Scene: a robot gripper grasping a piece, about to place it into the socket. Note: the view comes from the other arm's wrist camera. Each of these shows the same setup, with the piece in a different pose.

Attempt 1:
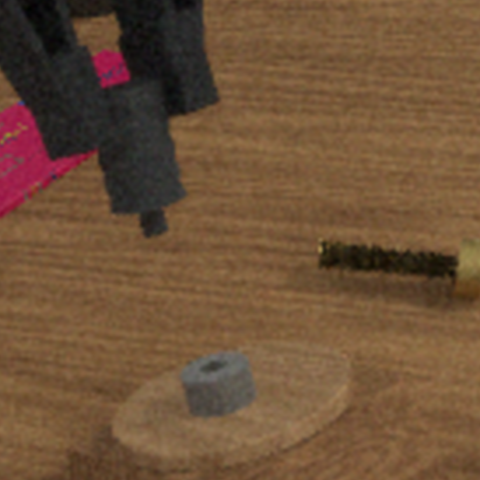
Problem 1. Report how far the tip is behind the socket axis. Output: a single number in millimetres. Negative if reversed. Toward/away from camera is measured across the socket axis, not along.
-1.7

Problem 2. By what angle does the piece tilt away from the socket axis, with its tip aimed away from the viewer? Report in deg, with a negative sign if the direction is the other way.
-1.4

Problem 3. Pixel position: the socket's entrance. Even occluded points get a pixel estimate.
[213, 366]

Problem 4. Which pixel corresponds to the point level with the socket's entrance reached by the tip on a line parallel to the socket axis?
[196, 374]

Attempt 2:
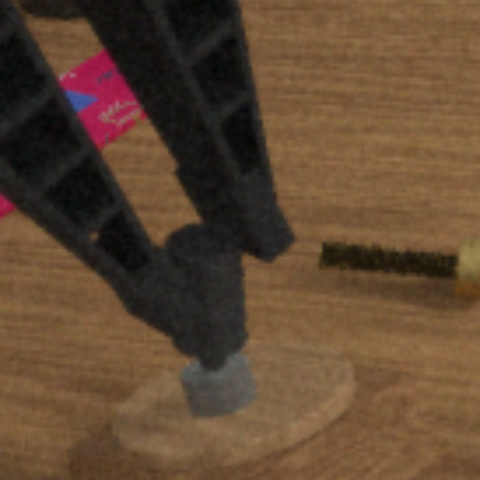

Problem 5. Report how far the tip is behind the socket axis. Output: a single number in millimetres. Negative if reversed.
-4.9

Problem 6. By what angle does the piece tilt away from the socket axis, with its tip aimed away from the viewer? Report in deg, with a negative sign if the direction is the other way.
17.5

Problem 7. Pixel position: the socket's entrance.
[213, 366]

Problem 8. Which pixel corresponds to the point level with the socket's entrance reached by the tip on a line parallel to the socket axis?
[215, 375]

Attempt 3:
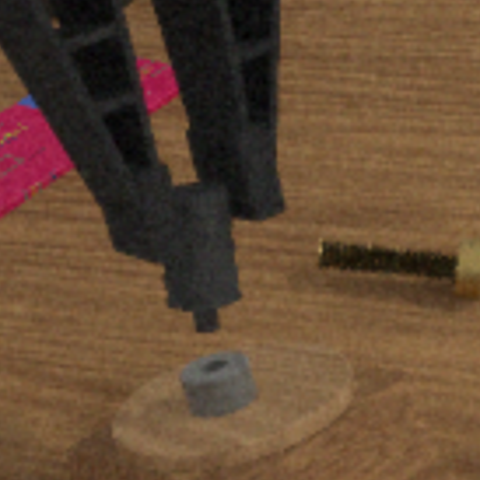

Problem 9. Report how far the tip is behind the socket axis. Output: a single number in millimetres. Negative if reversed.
-2.1

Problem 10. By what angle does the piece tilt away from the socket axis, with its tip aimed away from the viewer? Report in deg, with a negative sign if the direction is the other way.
-3.6

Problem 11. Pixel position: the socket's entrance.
[213, 366]

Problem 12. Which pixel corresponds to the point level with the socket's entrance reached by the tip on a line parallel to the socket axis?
[218, 368]

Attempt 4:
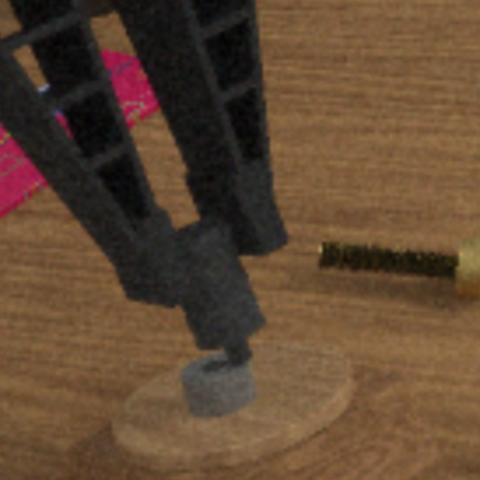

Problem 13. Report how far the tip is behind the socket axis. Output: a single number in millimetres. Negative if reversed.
-2.2

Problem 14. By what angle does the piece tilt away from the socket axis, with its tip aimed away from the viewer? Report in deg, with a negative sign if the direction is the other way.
-1.8

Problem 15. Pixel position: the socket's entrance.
[213, 366]

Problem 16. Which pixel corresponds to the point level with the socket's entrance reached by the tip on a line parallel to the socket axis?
[242, 362]

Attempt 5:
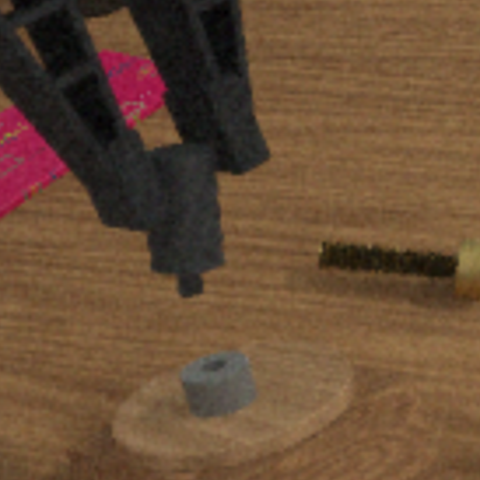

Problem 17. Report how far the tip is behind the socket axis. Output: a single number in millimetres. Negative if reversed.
-1.1

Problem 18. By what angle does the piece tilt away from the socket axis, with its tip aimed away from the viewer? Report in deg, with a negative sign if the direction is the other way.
-0.1

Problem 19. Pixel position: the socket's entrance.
[213, 366]

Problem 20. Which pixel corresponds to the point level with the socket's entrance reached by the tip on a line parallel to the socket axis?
[212, 368]

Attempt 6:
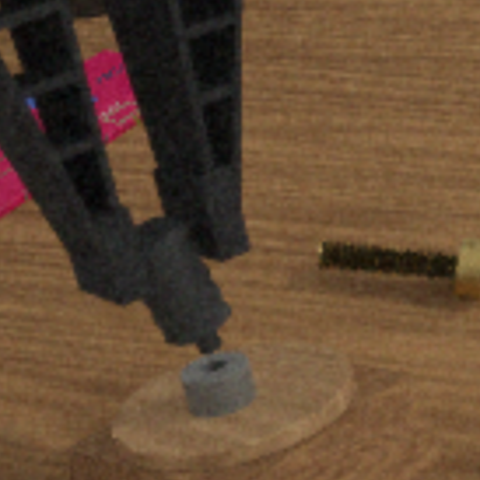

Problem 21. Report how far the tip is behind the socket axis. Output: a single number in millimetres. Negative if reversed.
1.2

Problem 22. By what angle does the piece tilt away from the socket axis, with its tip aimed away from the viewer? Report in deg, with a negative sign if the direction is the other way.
5.6

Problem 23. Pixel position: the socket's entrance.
[213, 366]

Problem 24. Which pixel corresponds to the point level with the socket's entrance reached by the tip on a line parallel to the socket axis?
[216, 363]

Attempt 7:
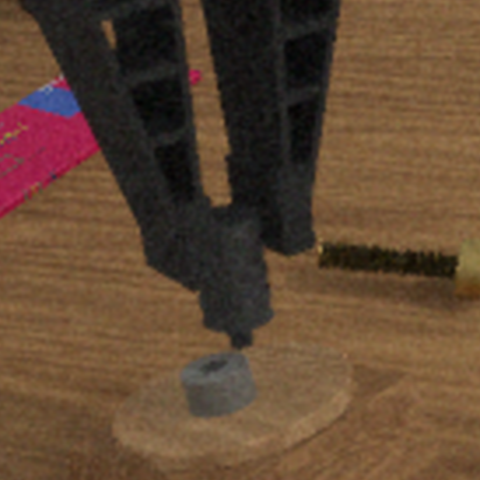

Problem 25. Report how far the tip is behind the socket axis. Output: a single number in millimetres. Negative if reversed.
6.2

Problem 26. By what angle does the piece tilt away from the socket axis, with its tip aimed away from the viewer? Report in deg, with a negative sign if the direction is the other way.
4.9

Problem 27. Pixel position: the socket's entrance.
[213, 366]

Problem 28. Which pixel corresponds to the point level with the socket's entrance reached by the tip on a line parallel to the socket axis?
[242, 346]

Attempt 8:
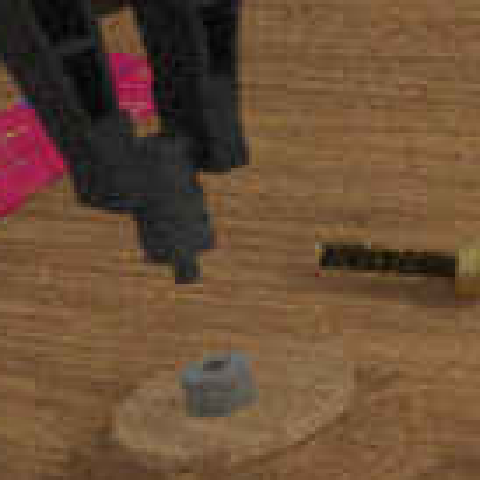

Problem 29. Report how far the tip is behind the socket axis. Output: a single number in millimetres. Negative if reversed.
0.0

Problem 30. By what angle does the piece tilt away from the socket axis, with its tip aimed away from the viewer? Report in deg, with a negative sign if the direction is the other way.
0.0

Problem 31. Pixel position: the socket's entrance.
[213, 366]

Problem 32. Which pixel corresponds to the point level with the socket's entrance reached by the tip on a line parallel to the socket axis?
[213, 366]
